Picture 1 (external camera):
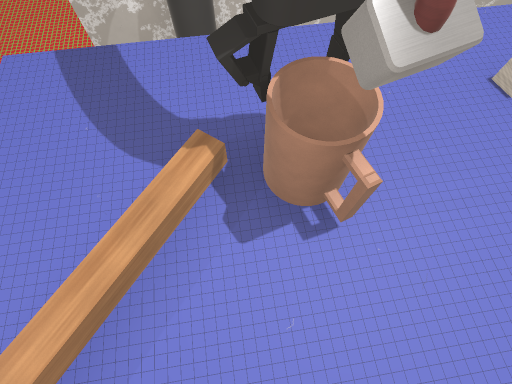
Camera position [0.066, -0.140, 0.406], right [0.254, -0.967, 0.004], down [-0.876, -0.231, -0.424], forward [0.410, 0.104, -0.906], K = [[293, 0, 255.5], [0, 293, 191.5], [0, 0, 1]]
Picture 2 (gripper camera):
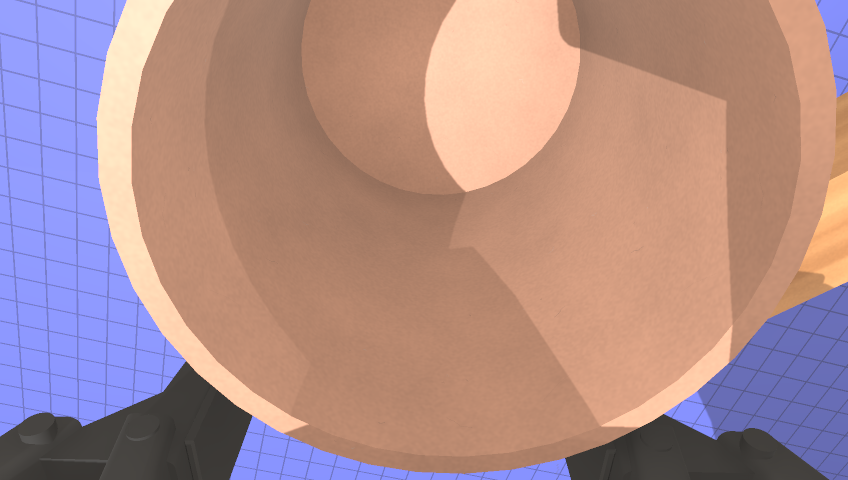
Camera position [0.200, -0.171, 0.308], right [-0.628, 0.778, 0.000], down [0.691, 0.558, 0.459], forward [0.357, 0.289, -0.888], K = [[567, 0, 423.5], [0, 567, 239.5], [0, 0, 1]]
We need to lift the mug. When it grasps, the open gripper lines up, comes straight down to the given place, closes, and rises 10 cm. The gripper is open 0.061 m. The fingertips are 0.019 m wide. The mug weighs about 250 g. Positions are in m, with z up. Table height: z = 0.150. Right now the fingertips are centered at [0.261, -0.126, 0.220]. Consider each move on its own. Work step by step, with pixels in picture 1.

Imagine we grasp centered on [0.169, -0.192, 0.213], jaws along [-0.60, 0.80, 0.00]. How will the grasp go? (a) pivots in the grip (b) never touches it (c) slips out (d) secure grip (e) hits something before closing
Open fingertips: [323, 212] and [396, 183]
Their height above the table: 0.063 m
Way in: clear.
The fingers overlap it by 0.026 m from their tips.
Width at the pads: 0.012 m
Once gripped, the pads press on it head-on.
Weight: about 250 g
Center of mass: [314, 149], 0.056 m horizontally from the middle of where it's gripped
The pads can hold that.
Answer: d

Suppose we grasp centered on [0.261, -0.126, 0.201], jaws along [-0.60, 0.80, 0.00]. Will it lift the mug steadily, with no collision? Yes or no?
Open fingertips: [264, 107] and [324, 87]
Their height above the table: 0.051 m
Way in: clear.
The fingers overlap it by 0.050 m from their tips.
They meet a corner or a slope.
That's too steep for friction to hold.
Answer: No

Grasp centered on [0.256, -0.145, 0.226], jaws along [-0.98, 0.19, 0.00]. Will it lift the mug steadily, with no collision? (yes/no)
Open fingertips: [306, 110] and [332, 60]
Their height above the table: 0.076 m
Way in: clear.
The fingers overlap it by 0.025 m from their tips.
Width at the pads: 0.008 m
Once gripped, the pads press on it head-on.
Weight: about 250 g
Center of mass: [314, 149], 0.043 m horizontally from the middle of where it's gripped
The pads can hold that.
Answer: yes

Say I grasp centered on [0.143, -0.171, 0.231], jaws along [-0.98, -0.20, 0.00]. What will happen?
Open fingertips: [335, 261] and [329, 171]
Their height above the table: 0.081 m
Way in: a finger hits the mug at [337, 145].
Answer: A finger hits the mug on the way in.
